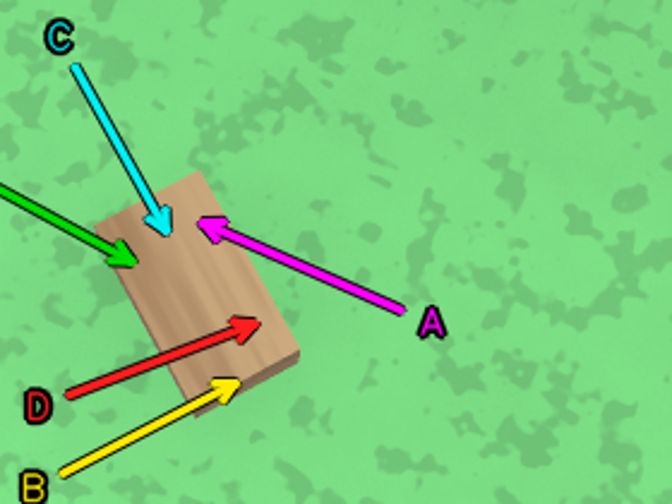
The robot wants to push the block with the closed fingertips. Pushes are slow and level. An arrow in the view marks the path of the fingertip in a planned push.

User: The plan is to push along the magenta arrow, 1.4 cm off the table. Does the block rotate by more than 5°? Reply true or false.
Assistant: true

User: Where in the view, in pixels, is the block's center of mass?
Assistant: (197, 294)

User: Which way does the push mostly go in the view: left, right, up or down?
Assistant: left

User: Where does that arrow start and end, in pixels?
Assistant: From (401, 310) to (202, 222)
